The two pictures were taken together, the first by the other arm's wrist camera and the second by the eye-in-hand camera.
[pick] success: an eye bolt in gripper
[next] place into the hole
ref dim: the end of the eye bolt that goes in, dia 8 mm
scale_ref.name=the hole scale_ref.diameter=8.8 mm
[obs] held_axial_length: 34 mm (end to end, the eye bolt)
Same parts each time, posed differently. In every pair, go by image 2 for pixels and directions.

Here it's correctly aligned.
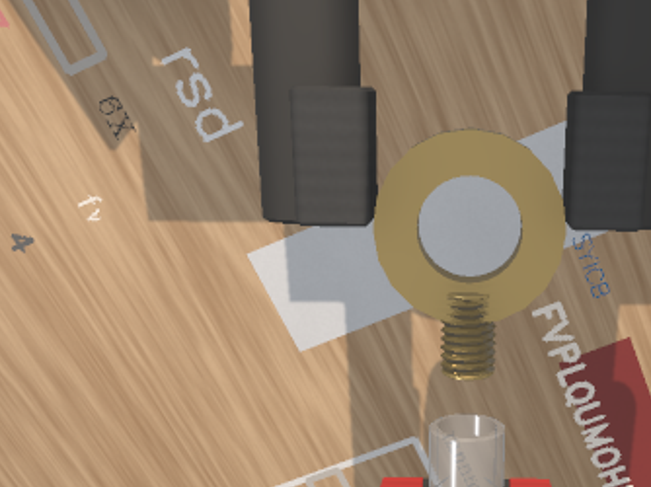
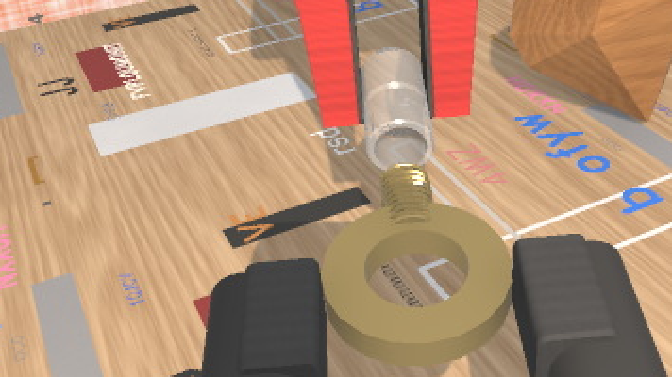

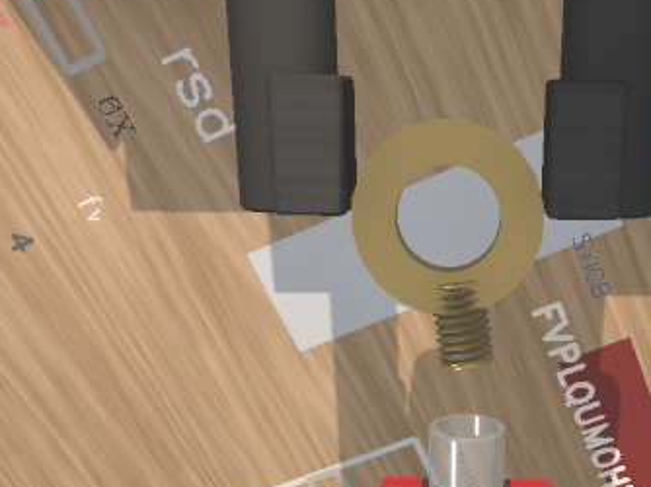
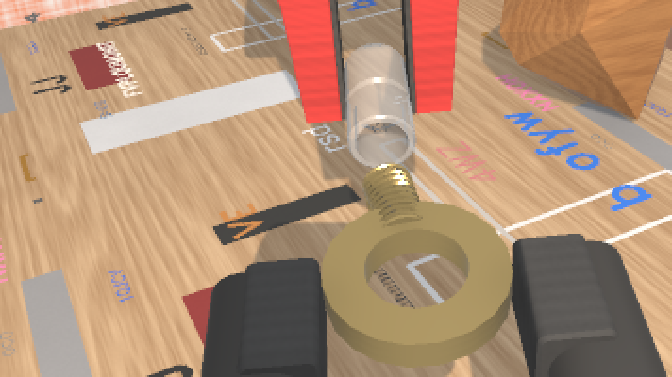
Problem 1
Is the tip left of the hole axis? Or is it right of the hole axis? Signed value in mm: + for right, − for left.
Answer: 0
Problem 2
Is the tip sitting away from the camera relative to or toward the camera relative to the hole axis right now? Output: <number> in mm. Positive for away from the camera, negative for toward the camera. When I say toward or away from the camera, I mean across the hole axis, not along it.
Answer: 0
